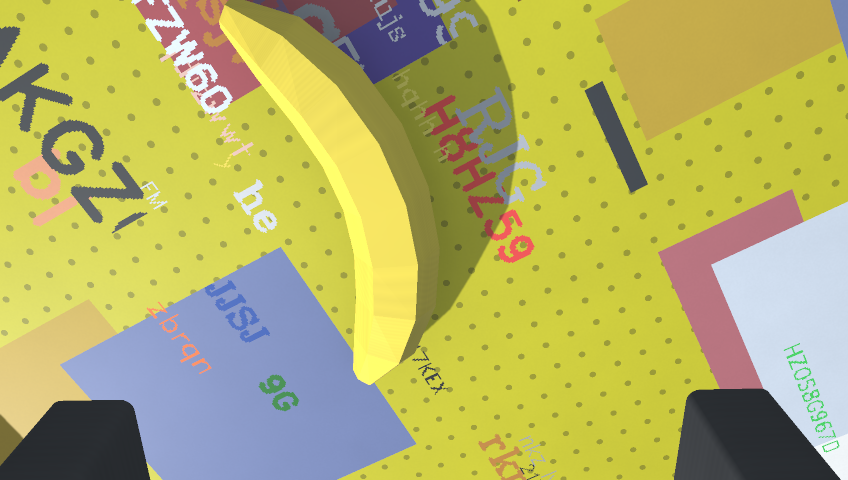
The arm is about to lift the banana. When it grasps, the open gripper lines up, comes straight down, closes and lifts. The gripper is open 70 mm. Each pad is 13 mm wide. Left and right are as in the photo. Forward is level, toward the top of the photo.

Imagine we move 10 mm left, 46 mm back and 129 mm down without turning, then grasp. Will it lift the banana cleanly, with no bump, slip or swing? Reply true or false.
true

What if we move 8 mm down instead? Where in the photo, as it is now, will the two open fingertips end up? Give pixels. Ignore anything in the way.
(167, 408) and (657, 399)
